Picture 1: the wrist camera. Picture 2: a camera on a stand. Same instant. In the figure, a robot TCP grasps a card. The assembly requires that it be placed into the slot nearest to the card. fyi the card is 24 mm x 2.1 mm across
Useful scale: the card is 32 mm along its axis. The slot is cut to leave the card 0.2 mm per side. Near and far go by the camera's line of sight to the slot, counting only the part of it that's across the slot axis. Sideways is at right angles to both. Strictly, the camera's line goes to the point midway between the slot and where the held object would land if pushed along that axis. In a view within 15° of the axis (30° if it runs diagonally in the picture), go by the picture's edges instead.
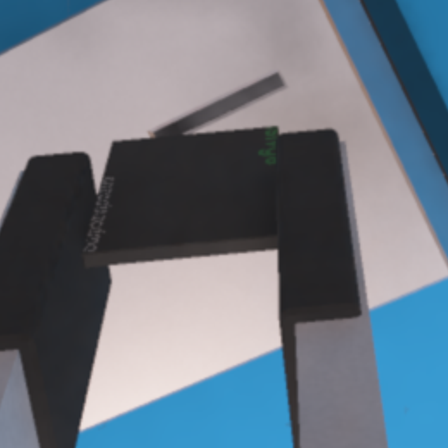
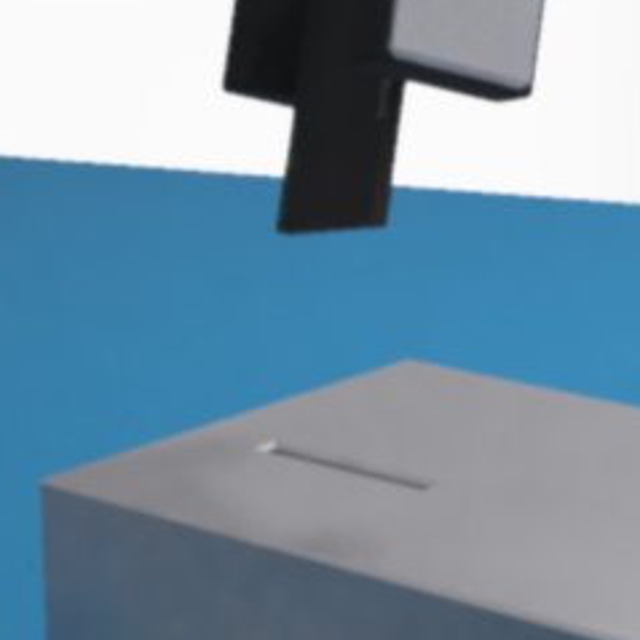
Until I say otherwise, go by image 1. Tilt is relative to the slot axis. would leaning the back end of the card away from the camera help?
yes
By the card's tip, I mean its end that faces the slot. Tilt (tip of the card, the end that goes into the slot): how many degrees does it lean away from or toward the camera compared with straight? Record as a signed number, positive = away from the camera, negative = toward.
4.7°
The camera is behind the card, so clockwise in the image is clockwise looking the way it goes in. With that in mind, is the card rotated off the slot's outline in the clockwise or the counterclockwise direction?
It's rotated off in the clockwise direction.
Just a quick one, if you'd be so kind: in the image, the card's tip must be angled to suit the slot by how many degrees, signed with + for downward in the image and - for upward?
+19.9°
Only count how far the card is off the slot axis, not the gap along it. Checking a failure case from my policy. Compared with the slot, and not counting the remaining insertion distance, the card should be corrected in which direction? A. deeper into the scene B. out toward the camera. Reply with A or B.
A
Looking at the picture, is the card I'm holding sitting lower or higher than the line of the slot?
lower
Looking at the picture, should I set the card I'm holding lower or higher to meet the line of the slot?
higher
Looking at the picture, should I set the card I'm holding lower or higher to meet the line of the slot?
higher
